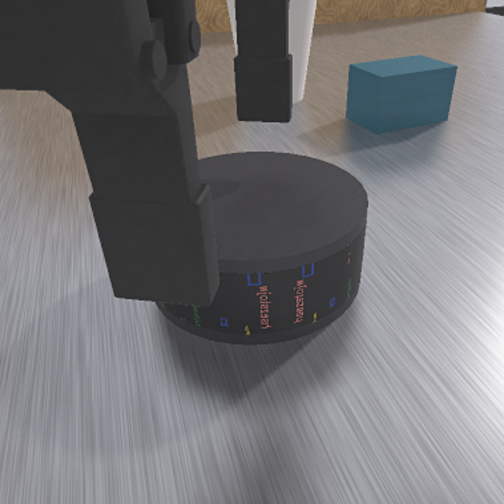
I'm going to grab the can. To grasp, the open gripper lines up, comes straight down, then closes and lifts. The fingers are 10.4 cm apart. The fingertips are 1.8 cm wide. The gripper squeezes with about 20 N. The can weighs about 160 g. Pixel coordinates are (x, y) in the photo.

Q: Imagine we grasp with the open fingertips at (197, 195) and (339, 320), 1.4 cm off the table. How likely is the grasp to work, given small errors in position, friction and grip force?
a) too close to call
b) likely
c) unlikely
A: b
